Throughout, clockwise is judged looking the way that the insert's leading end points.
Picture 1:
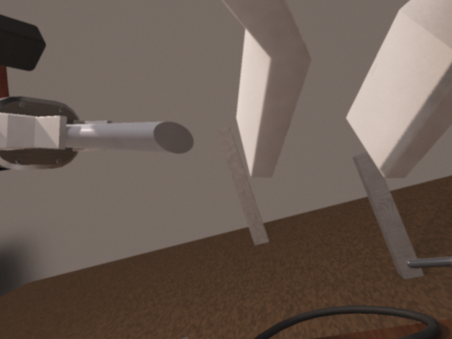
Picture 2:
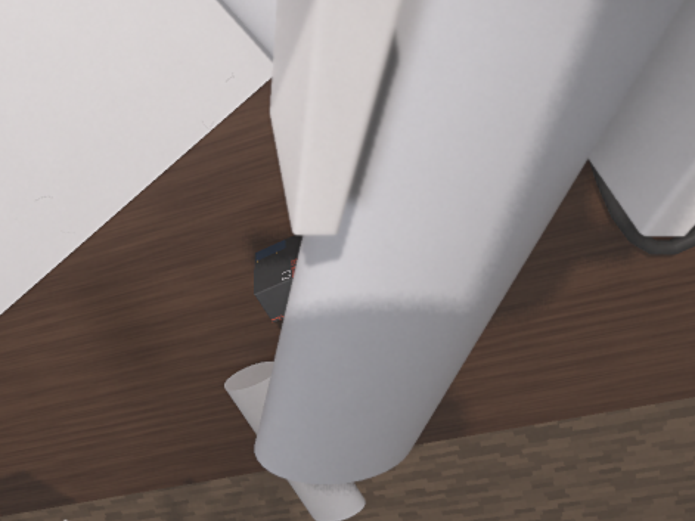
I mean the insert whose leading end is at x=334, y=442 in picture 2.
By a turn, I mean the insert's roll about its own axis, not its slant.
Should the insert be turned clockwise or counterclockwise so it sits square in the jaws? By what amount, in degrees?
Clockwise, 8.0°
